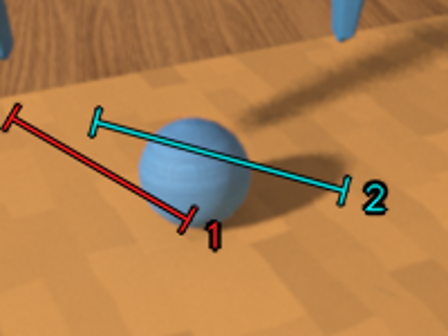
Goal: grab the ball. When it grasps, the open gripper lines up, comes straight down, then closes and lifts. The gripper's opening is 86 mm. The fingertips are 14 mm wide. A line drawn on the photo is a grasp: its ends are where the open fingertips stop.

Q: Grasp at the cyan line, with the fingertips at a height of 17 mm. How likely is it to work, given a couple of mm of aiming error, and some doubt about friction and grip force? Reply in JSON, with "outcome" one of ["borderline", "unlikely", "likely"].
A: {"outcome": "likely"}
